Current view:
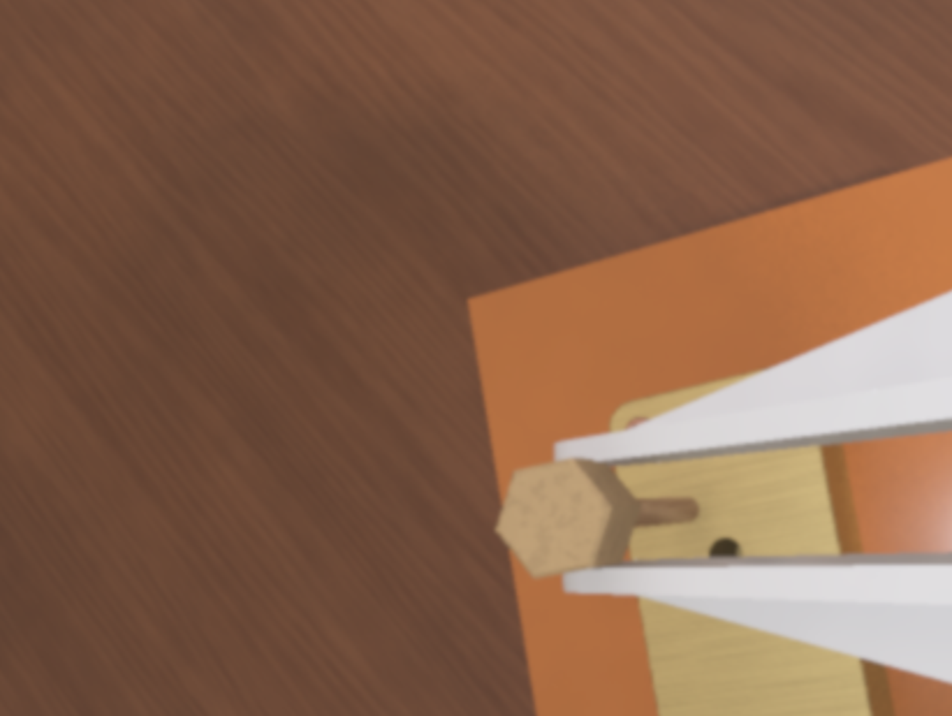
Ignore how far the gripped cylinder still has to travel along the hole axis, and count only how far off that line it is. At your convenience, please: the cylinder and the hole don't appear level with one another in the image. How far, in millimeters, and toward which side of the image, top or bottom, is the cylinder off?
Toward the top, 7 mm
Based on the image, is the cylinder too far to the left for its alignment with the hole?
Yes
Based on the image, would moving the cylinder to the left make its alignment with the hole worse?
Yes
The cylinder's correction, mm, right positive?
6 mm
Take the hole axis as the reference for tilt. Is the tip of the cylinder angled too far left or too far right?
Too far right
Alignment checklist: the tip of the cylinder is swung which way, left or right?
right
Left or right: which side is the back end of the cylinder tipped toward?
Left
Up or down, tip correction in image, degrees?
Down 3°
